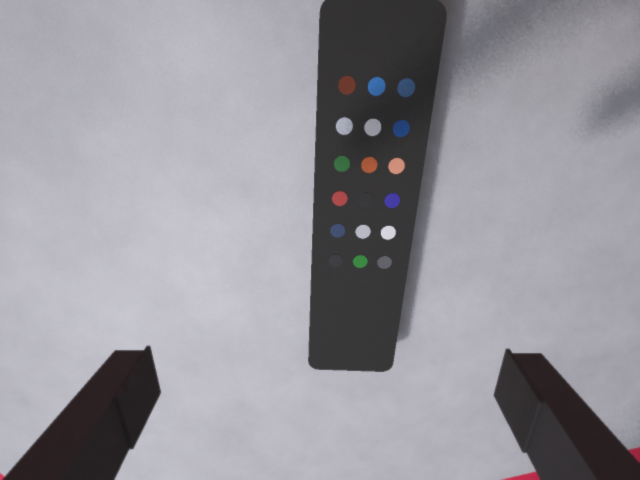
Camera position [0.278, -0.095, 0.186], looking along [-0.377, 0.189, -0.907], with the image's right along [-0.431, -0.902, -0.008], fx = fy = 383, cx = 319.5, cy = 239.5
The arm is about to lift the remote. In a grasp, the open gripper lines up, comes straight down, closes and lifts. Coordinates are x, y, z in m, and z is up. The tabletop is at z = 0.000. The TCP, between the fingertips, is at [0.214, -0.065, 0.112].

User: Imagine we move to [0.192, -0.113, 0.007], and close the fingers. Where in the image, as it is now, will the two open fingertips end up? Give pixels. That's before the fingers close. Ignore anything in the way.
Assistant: [344, 215] and [516, 216]

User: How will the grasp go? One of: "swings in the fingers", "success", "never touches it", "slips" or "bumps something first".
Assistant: bumps something first

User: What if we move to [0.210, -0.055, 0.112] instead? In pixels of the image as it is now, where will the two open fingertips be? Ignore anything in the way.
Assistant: [132, 392] and [463, 395]

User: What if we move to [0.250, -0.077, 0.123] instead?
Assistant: [68, 254] and [535, 257]
